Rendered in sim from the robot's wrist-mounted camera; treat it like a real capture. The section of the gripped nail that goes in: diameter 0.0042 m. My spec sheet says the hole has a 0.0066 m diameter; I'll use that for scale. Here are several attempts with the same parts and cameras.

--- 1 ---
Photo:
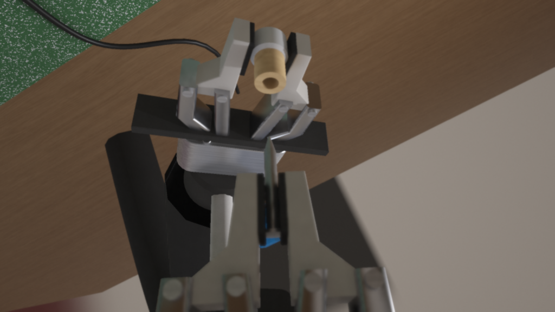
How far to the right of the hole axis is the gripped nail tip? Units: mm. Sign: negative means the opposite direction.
-1.2
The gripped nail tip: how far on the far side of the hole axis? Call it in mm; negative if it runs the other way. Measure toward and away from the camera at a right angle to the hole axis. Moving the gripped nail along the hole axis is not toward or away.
-0.6
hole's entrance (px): (270, 83)

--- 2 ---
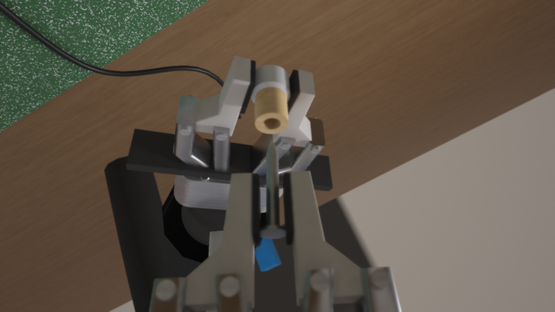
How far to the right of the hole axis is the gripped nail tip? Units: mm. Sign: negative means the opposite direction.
-0.2
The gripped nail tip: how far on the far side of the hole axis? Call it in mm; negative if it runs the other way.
-0.3
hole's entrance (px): (271, 123)

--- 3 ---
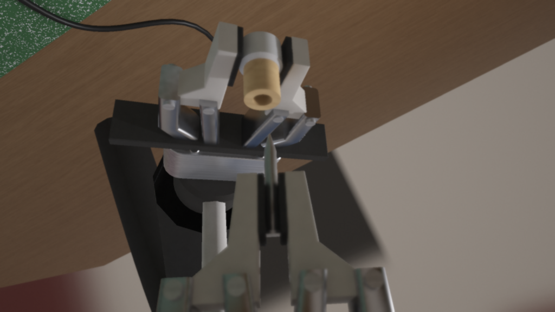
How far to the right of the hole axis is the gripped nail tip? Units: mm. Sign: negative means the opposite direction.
1.8
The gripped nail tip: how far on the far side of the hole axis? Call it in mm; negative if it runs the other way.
7.3
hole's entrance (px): (262, 100)

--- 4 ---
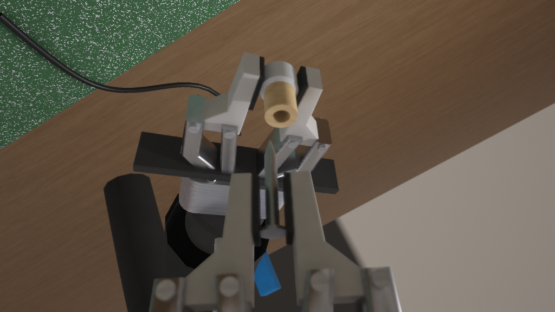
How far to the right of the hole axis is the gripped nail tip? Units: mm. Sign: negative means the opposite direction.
-4.7
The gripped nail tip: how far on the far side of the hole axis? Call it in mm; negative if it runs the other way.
0.9
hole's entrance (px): (281, 116)

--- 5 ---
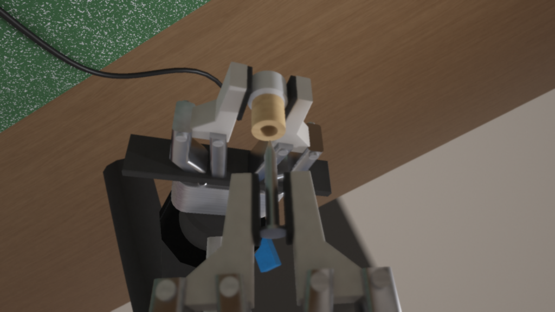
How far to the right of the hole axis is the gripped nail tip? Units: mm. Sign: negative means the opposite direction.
0.3
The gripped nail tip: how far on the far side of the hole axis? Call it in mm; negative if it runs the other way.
0.1
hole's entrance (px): (268, 131)
